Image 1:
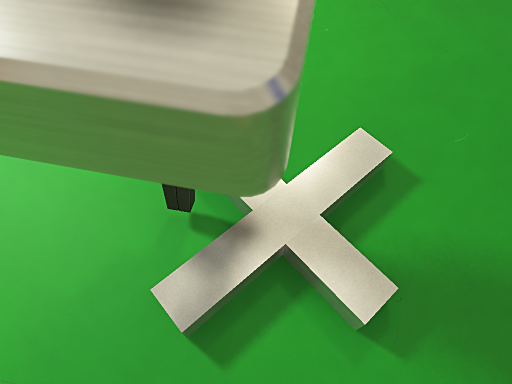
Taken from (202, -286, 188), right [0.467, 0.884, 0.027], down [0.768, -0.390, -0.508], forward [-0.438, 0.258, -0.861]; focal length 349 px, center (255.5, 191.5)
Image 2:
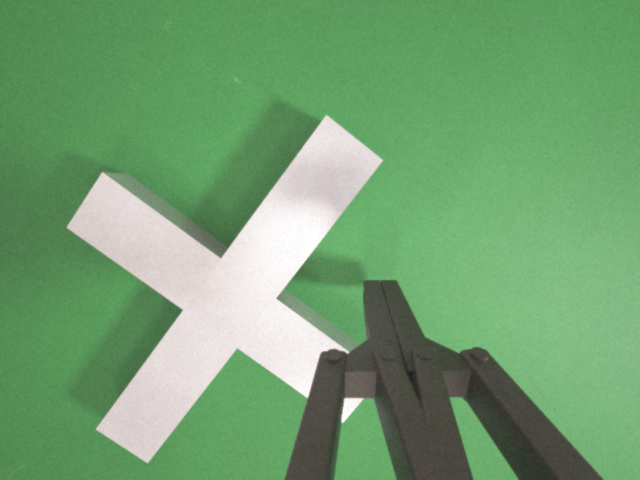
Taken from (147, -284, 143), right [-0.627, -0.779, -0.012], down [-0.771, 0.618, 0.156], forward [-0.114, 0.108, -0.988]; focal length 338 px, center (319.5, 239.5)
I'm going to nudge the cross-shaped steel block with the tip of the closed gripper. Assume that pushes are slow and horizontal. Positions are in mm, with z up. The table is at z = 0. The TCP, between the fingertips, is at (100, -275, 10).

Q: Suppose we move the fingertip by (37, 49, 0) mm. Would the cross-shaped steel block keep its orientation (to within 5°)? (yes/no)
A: yes
